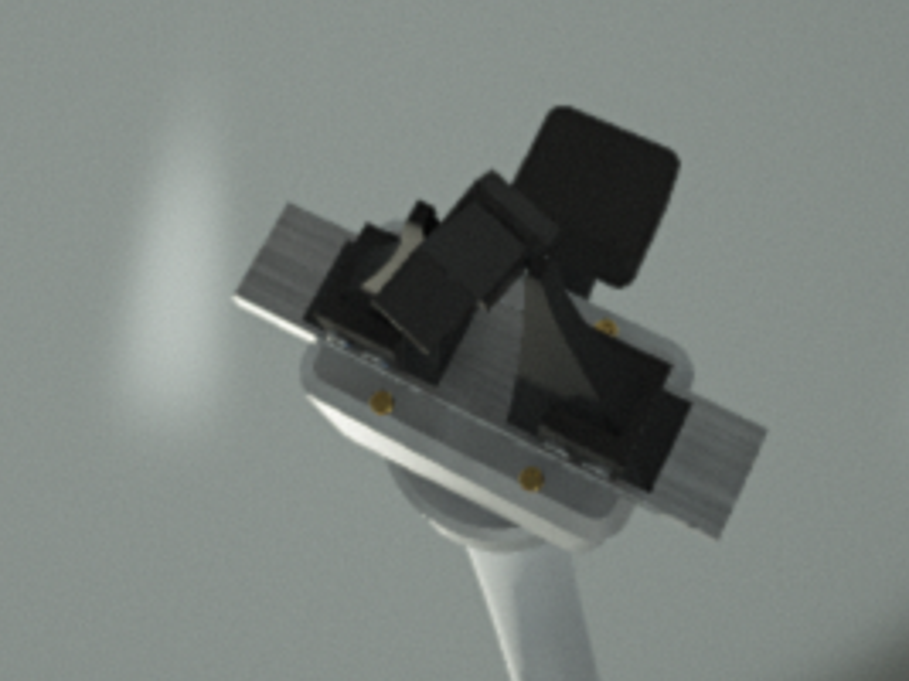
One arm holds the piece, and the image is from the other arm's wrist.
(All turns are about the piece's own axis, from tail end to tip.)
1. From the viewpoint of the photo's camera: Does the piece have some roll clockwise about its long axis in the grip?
Yes

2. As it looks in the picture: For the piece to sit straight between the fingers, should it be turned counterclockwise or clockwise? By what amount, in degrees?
19.6 degrees counterclockwise
